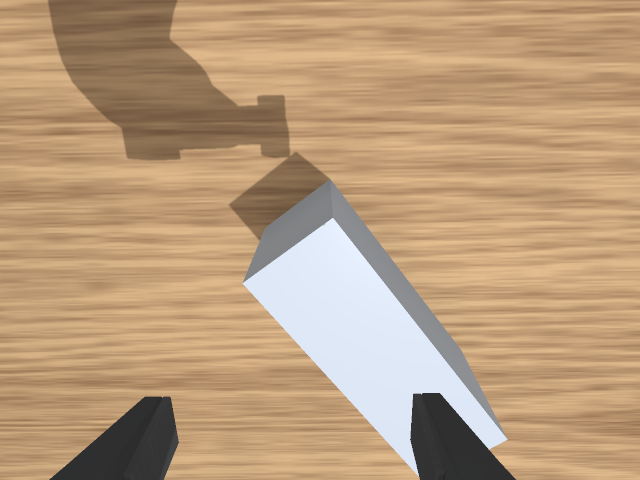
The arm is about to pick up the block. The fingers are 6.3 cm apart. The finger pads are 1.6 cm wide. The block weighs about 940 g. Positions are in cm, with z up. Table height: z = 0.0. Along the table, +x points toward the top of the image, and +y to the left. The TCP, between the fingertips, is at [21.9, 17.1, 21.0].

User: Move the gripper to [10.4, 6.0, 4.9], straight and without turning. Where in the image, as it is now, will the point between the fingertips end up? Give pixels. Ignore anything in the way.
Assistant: [467, 380]

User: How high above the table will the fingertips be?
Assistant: 4.9 cm

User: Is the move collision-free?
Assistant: No

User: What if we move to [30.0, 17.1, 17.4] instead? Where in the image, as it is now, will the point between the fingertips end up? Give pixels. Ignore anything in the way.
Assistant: [295, 93]

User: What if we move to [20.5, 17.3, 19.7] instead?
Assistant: [290, 423]
